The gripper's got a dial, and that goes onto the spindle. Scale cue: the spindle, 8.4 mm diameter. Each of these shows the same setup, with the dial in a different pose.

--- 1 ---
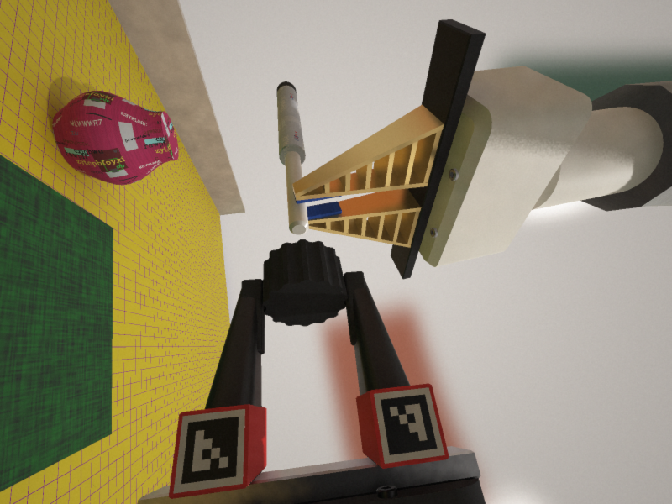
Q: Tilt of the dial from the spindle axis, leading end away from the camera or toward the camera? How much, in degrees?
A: 0°
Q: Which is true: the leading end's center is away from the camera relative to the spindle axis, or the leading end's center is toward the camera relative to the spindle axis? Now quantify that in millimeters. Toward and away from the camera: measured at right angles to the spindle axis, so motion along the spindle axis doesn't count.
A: 1.4 mm away
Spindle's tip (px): (299, 229)
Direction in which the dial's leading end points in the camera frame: [-0.14, -0.73, 0.67]

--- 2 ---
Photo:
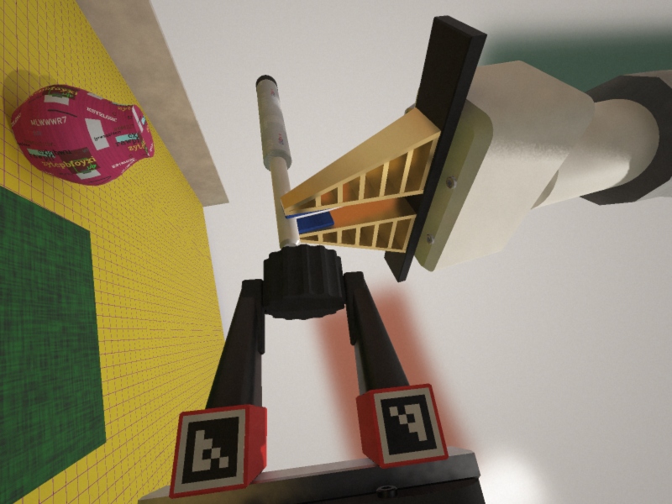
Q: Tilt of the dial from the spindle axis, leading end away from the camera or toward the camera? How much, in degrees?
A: 10° toward
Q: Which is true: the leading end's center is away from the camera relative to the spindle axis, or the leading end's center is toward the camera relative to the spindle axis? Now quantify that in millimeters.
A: 0.1 mm away
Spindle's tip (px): (290, 247)
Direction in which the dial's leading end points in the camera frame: [-0.11, -0.87, 0.48]

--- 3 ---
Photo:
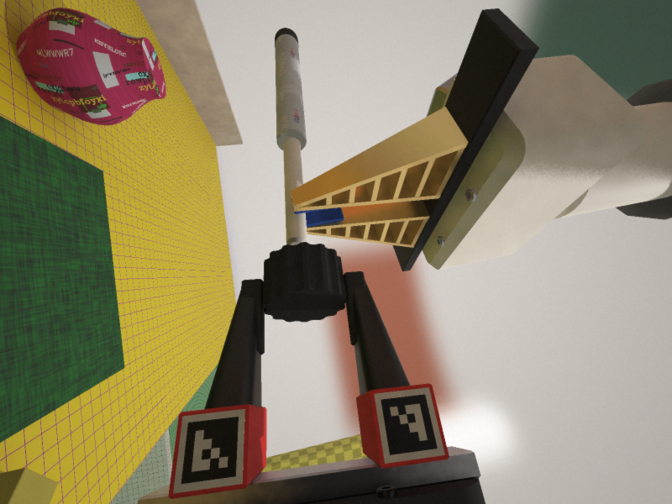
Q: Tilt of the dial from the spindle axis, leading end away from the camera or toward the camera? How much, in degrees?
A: 4° away
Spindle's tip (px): (297, 245)
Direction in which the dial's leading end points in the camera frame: [-0.11, -0.83, 0.55]

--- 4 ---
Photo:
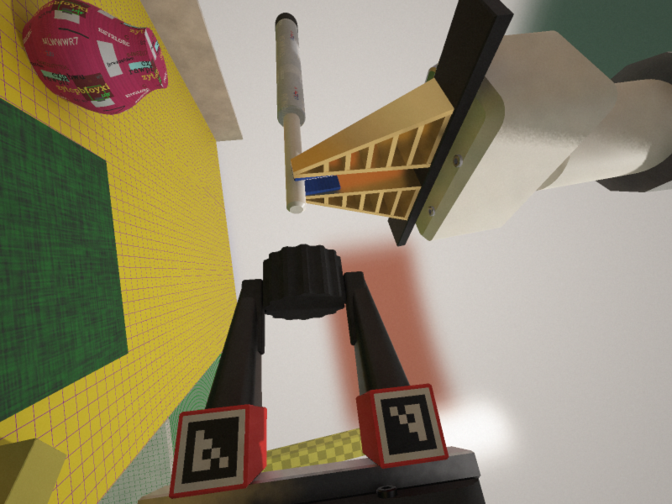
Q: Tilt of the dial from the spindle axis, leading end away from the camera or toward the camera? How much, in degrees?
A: 0°
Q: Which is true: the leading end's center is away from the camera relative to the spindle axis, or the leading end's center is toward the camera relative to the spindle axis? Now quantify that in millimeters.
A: 0.7 mm toward
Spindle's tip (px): (296, 209)
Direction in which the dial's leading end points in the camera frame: [-0.11, -0.87, 0.48]

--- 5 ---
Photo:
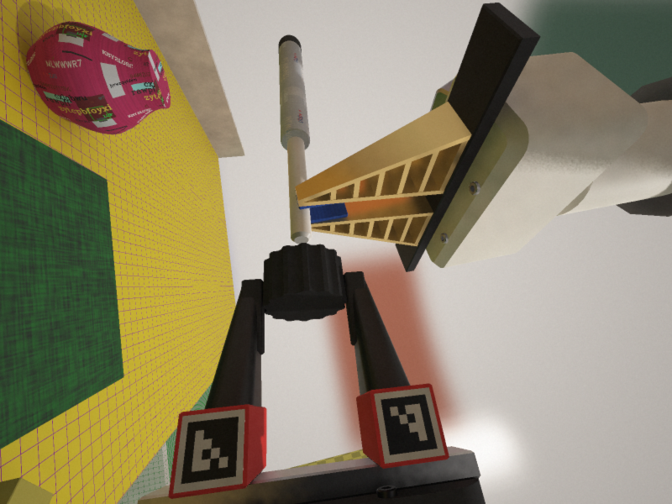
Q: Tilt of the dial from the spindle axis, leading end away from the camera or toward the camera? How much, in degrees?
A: 0°
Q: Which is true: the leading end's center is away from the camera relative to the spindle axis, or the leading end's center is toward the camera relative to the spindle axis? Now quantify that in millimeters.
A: 1.3 mm away
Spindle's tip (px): (301, 240)
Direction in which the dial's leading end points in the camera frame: [-0.11, -0.85, 0.52]

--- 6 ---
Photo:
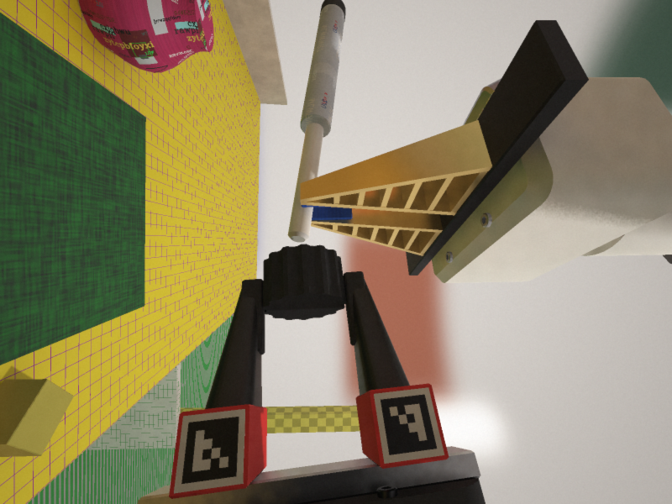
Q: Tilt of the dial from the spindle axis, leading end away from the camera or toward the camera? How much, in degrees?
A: 7° away
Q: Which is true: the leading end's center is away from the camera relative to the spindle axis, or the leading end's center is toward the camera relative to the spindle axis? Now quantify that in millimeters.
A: 0.3 mm away
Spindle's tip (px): (298, 239)
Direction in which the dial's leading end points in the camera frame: [-0.11, -0.87, 0.48]

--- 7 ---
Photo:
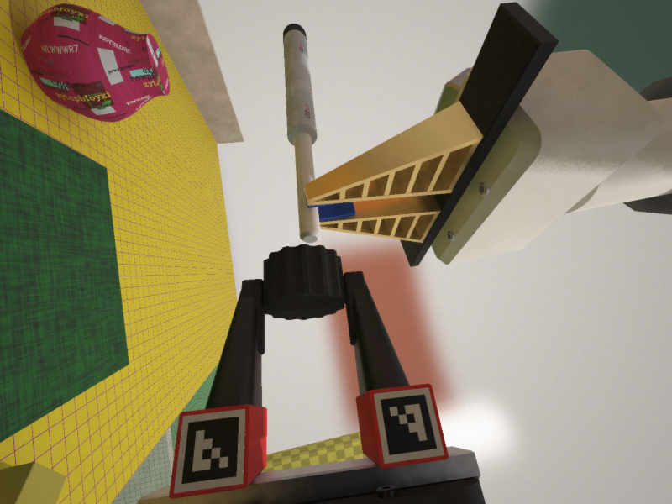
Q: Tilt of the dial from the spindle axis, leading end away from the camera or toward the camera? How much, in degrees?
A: 0°
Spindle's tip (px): (310, 239)
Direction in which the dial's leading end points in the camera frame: [-0.11, -0.87, 0.48]

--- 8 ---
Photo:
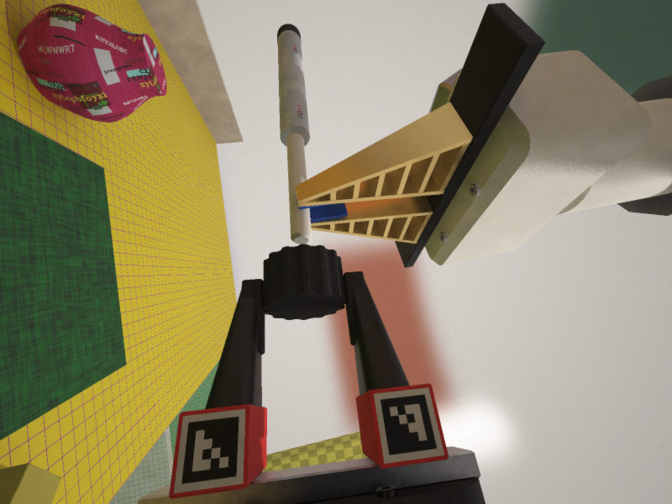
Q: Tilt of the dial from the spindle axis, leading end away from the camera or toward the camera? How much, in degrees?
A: 0°
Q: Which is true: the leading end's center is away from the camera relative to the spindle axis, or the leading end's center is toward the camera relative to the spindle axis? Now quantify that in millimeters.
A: 0.0 mm
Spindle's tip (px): (301, 240)
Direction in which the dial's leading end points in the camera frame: [-0.11, -0.87, 0.48]
